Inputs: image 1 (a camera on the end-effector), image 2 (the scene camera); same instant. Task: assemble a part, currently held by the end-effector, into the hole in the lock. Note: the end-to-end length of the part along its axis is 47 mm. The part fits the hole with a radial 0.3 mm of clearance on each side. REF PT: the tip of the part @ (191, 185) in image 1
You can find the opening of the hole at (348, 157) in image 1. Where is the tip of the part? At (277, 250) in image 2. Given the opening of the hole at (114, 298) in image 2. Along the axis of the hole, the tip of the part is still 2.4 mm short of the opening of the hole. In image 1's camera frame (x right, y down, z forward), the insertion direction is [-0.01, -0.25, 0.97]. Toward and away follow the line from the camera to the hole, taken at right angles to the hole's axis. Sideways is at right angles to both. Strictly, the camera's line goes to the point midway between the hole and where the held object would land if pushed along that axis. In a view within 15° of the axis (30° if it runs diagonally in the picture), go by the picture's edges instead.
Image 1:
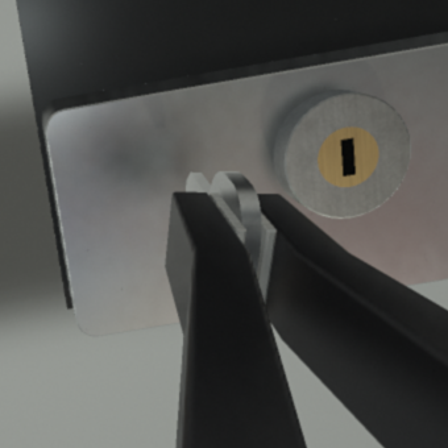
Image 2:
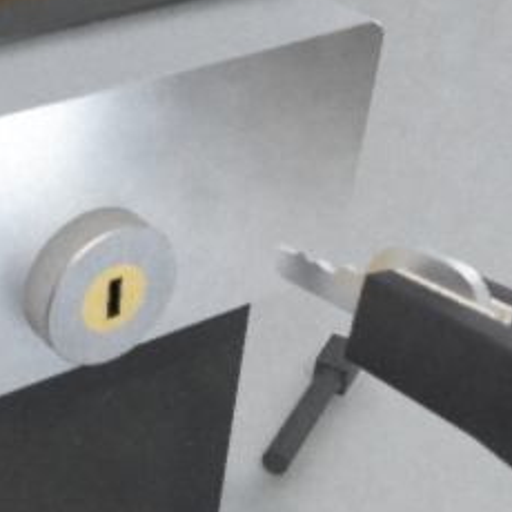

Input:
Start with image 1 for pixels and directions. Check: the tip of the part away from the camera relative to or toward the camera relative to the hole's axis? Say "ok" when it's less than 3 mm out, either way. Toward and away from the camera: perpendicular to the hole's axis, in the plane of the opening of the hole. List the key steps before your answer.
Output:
Image 1: tip at (191, 185), hole at (348, 157)
Image 2: tip at (277, 250), hole at (114, 298)
Let g be the gap along the axis, d the offset away from image 1's camera, and s the offset downward in image 1
s ≈ 23.3 mm
In image 1 it looks -27.8 mm out along the axis: 0.43 g + 0.9 d - 0.13 s = -27.8
In image 2 it looks 18.3 mm out along the axis: 0.75 g - 0.65 d - 0.1 s = 18.3
Solving: g = 2.6 mm, d = -28.8 mm
Answer: Toward
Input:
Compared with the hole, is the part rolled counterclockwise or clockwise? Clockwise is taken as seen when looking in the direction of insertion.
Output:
Clockwise
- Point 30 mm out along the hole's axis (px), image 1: (412, 183)
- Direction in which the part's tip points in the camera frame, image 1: [-0.01, -0.35, 0.94]
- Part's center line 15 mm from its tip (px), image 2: (333, 279)
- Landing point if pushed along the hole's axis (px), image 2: (268, 244)
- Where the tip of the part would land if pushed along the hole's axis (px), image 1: (188, 183)
